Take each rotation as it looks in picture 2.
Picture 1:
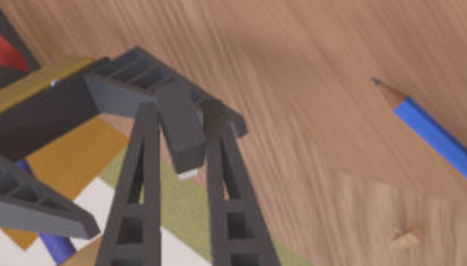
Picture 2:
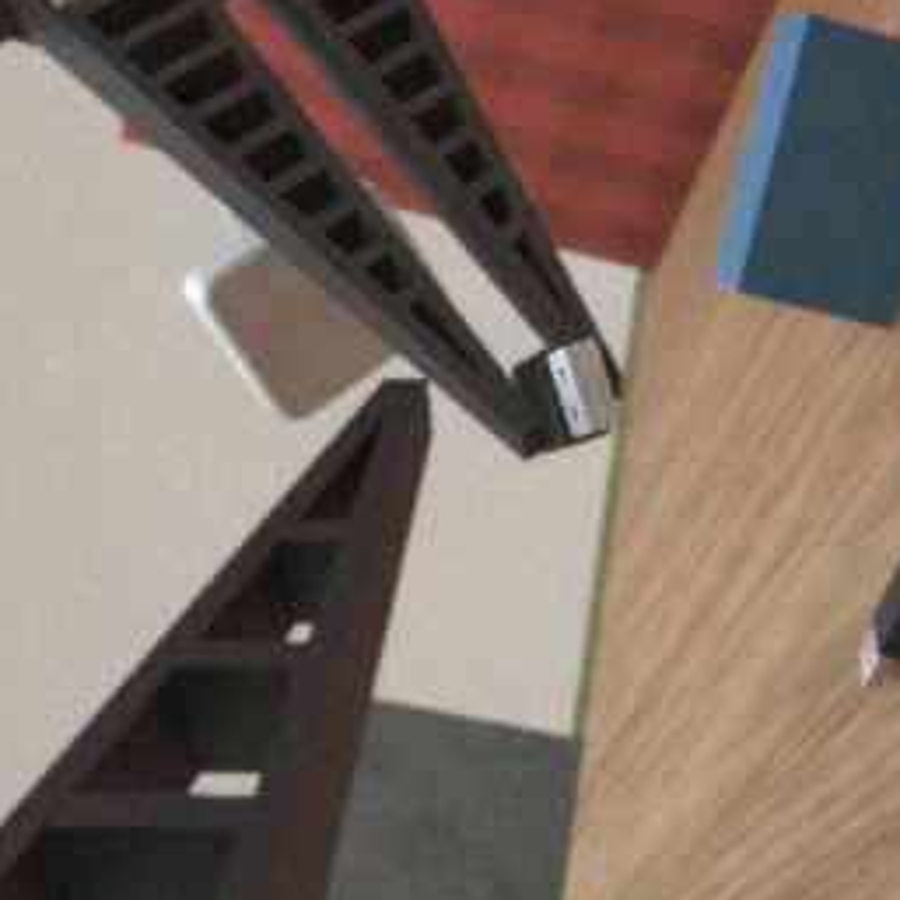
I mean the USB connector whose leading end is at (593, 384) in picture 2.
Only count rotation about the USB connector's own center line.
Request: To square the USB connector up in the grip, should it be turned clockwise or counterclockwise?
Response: Counterclockwise

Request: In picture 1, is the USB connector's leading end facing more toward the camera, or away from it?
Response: Away

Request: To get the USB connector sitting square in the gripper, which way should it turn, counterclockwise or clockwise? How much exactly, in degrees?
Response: Counterclockwise, 16°
